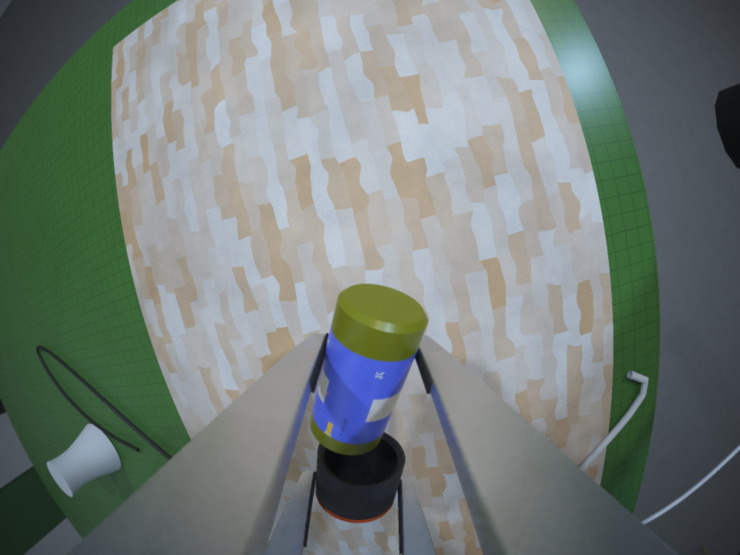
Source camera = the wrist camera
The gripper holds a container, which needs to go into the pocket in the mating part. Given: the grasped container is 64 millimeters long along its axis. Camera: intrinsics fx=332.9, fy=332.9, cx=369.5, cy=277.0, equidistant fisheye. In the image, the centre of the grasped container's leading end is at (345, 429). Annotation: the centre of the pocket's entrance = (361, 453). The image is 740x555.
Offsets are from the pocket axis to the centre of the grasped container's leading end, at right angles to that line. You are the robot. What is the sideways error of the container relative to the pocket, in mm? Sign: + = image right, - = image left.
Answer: -8.7 mm
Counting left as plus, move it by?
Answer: -8.7 mm
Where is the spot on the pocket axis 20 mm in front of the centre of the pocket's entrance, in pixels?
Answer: (366, 422)
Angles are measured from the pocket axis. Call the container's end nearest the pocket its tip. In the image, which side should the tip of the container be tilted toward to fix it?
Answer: Right
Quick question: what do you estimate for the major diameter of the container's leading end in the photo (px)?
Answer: 63
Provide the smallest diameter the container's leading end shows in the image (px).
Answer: 45
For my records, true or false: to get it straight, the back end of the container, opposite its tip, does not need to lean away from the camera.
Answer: False
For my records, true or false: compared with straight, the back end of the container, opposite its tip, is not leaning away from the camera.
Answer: True
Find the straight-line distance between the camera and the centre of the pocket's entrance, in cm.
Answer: 16.1 cm
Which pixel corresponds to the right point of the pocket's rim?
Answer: (398, 457)
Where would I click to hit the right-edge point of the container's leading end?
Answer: (375, 436)
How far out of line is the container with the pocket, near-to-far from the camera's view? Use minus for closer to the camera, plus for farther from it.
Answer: -1.4 mm
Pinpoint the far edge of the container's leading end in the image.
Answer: (349, 408)
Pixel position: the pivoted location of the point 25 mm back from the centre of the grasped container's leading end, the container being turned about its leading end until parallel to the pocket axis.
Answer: (350, 383)
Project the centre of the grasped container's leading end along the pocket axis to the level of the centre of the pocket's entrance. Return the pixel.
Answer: (342, 453)
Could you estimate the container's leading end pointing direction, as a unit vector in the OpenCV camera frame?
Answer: [-0.25, 0.90, 0.36]
